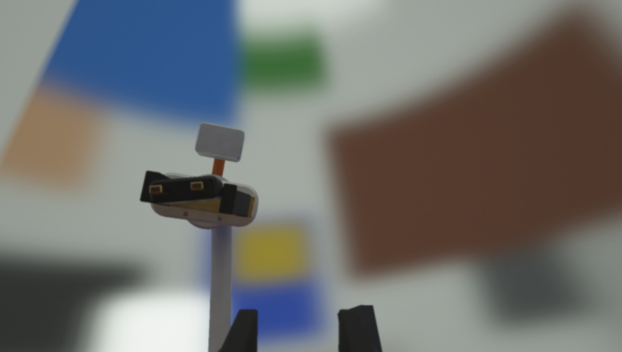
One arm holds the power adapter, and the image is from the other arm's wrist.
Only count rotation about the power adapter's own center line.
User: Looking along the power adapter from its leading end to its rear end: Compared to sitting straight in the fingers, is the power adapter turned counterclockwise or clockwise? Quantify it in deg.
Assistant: Counterclockwise, 14°
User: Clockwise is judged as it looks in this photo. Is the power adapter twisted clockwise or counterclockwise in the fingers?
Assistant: Counterclockwise
